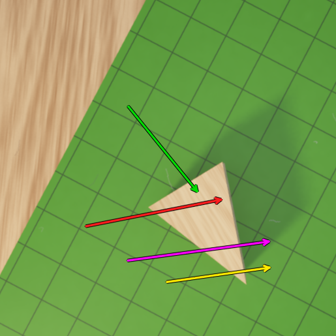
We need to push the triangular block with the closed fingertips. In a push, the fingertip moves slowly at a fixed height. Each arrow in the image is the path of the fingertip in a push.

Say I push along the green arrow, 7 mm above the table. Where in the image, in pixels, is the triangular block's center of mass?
(208, 214)

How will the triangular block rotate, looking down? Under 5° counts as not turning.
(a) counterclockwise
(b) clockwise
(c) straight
c
